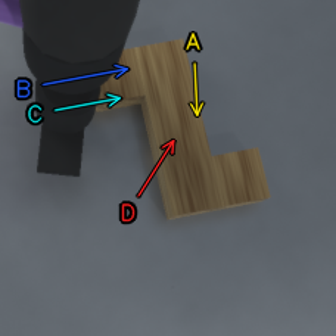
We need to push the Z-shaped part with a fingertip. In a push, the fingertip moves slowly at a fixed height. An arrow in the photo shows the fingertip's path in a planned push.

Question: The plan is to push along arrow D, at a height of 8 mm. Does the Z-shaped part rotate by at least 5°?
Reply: Yes
